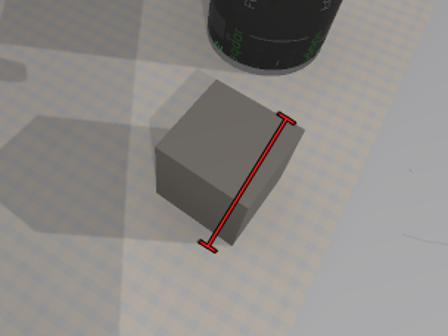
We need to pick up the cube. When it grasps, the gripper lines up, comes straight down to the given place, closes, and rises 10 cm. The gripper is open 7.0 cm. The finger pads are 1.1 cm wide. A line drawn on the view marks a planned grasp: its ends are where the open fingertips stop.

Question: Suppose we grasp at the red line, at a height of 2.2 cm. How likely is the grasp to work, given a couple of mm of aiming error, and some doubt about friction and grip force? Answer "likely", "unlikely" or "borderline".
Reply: likely
